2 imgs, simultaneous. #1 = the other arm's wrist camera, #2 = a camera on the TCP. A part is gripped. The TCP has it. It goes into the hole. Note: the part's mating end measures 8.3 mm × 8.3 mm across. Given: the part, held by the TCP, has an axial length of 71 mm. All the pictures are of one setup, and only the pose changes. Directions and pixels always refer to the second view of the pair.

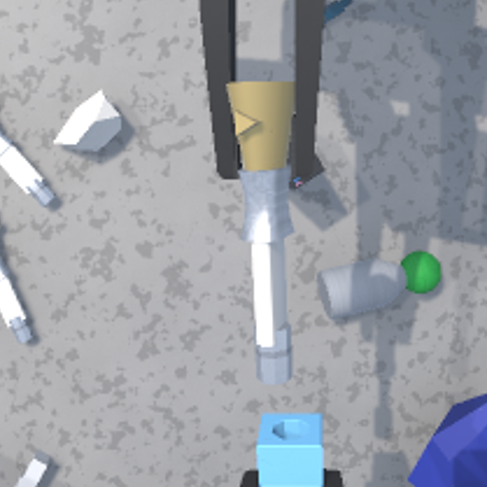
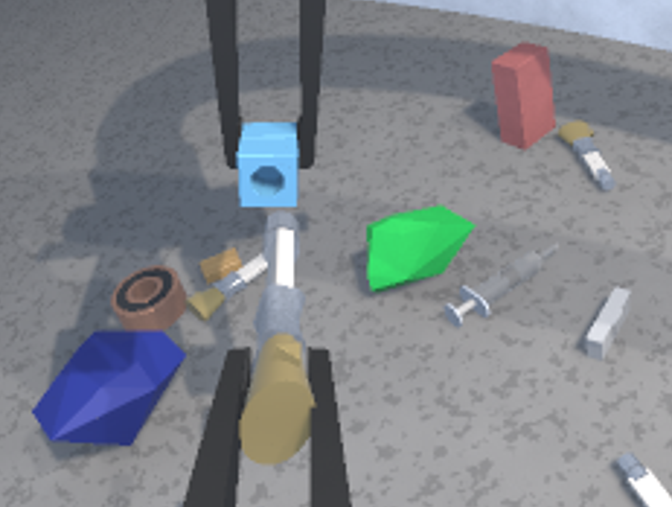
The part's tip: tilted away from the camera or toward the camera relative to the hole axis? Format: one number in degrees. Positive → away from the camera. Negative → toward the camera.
-3
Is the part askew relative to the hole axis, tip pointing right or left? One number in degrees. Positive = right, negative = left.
-1
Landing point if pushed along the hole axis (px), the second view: (282, 206)
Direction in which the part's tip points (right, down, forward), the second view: [-0.07, -0.60, 0.79]

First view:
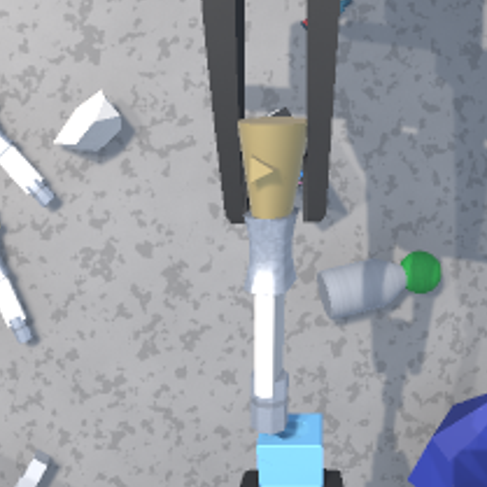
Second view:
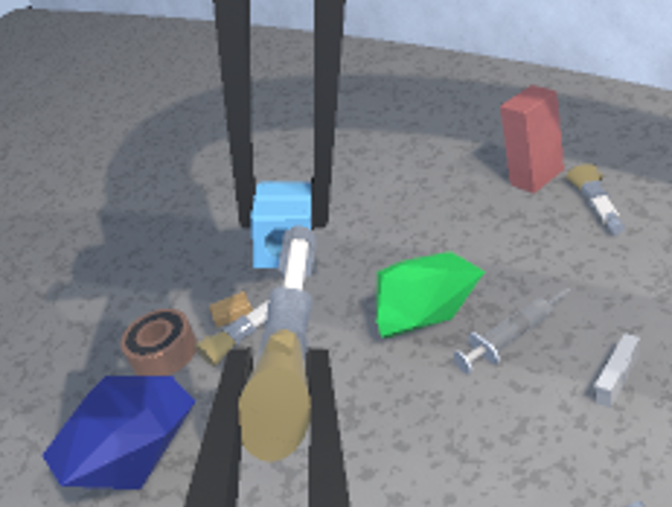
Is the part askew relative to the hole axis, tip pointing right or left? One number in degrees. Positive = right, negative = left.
3
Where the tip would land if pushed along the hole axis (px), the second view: (300, 234)
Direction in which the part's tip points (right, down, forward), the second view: [0.00, -0.53, 0.85]

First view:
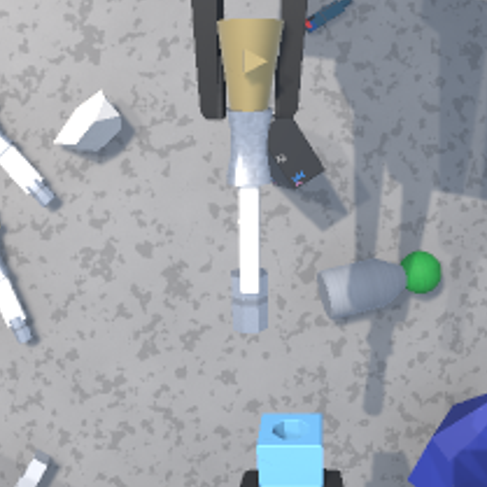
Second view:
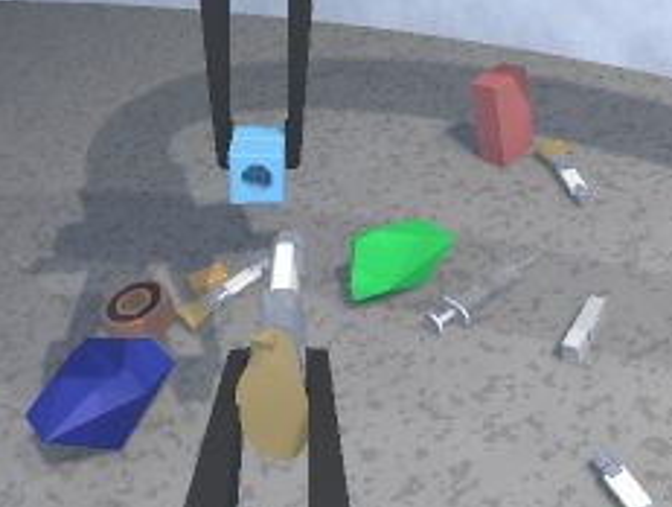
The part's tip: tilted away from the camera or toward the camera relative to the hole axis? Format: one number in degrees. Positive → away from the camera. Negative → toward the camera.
1
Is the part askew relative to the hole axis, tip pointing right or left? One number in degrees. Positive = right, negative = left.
2
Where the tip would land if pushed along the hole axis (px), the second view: (289, 204)
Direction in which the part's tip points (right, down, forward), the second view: [-0.04, -0.51, 0.86]

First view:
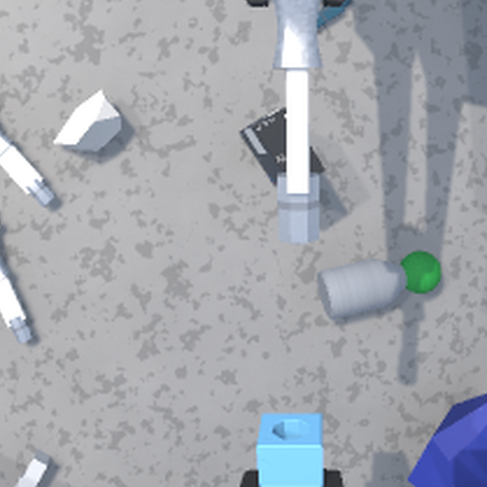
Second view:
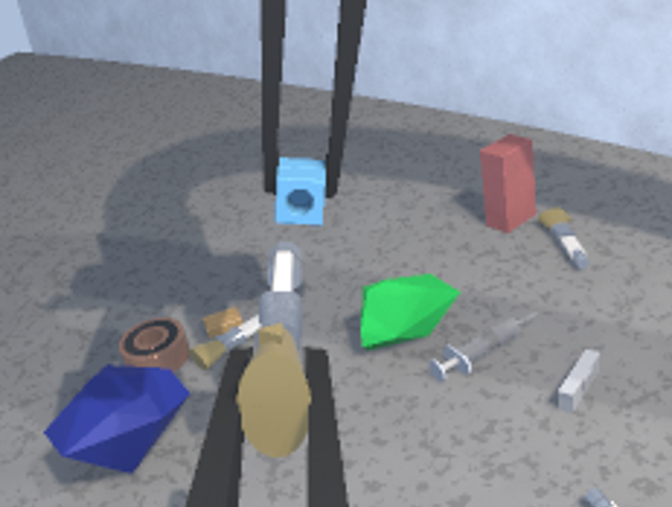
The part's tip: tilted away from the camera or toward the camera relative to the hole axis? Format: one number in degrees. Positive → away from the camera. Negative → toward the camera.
0
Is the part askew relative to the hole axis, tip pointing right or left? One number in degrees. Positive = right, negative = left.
0
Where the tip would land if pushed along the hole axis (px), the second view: (290, 194)
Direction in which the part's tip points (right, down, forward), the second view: [-0.06, -0.45, 0.89]

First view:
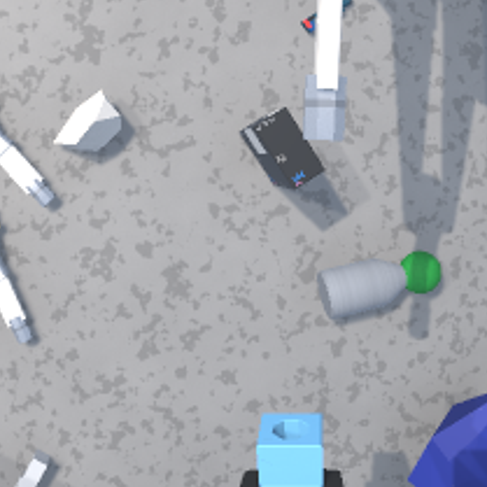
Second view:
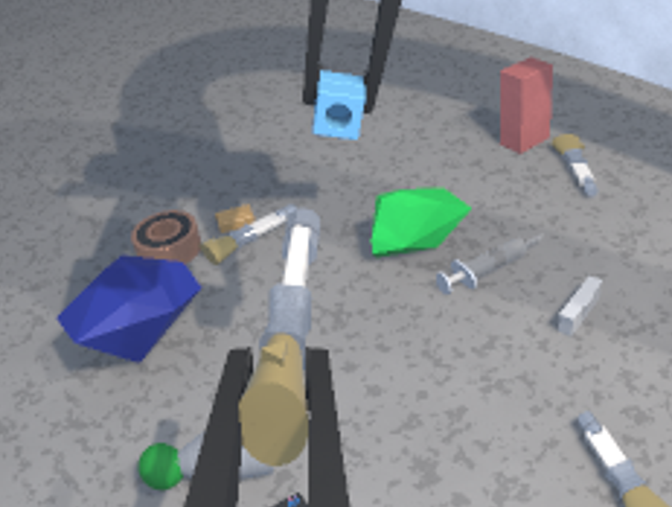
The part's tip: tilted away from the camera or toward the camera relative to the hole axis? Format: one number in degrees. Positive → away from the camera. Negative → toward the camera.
-5
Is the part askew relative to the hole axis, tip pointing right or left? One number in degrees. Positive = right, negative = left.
3
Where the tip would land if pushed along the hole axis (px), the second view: (312, 123)
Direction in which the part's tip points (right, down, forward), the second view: [0.03, -0.62, 0.78]
